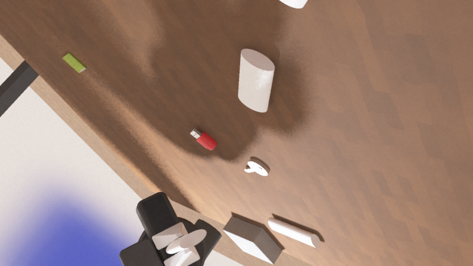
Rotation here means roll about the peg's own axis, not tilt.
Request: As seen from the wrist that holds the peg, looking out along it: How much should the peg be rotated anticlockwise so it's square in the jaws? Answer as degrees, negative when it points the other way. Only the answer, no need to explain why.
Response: +3
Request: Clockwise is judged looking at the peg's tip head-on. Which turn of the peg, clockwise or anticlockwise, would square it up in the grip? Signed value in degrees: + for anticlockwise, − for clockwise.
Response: -3
